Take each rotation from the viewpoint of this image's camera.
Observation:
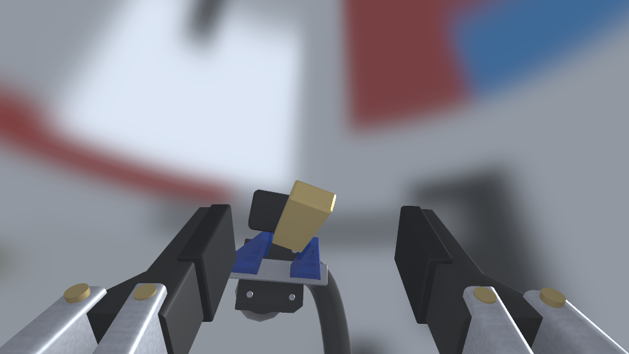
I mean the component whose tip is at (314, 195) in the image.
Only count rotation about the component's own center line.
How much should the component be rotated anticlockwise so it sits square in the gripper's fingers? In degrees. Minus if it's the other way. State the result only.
+13.7

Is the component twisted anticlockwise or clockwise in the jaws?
Clockwise
